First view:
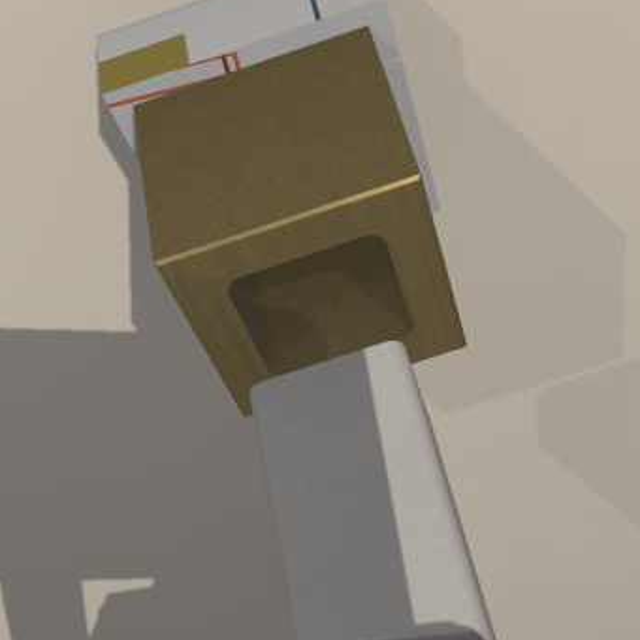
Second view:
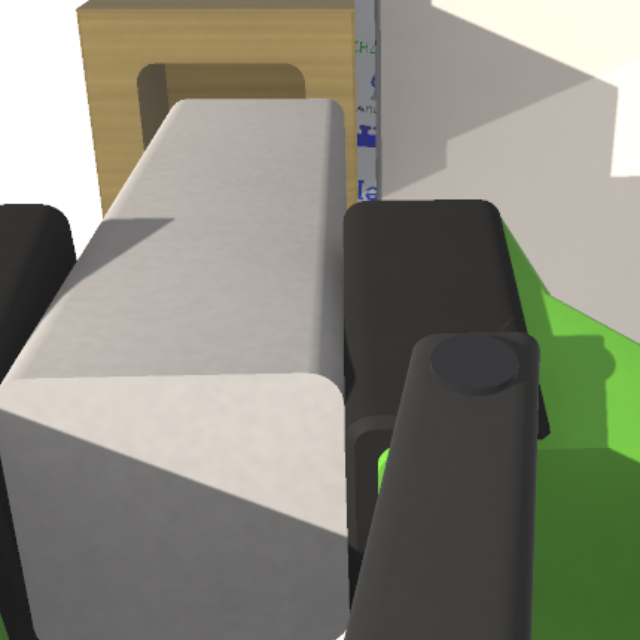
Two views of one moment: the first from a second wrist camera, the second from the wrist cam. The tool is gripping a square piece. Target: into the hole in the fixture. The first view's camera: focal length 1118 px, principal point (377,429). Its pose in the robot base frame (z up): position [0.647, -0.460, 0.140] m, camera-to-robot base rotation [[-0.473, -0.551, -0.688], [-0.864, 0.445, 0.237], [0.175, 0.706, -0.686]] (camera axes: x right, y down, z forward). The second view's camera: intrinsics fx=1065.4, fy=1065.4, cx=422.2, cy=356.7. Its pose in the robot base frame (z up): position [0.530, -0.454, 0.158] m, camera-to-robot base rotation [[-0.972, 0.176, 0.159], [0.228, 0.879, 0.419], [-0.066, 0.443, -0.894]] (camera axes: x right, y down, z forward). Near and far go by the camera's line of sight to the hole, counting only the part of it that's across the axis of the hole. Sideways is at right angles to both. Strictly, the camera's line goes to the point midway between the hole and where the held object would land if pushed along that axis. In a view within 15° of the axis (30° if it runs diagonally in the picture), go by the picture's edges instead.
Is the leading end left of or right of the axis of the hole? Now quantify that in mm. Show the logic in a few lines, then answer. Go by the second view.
Leading end at (261,183), hole at (226,145)
Gap along the axis ≈ 11.1 mm
Pushed straight in, it lands at (268,154)
Its miss has a component of 43.1 px right
Scale that way ≈ 8.8 px/mm
Offset = 43.1 / 8.8 = 4.9 mm
Answer: right, 4.9 mm
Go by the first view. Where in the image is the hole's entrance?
(324,310)
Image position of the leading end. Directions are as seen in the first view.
(343,408)
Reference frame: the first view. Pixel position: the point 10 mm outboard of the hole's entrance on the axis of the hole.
(340,373)
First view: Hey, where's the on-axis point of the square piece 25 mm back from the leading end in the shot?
(389,596)
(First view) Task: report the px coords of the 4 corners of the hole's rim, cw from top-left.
(222,282), (382,230), (416,334), (273,380)
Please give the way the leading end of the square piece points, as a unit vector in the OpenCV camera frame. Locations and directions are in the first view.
[-0.21, -0.78, 0.59]
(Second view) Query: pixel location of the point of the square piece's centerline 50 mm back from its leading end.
(208,411)
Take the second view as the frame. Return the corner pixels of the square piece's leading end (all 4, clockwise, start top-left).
(168,99), (344,98), (347,261), (183,263)
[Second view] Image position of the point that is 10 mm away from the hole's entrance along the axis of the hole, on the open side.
(216,170)
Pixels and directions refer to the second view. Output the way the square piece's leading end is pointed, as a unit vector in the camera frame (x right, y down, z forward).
[-0.06, -0.44, 0.89]
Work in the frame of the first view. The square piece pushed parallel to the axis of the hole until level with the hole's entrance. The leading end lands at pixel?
(326,337)
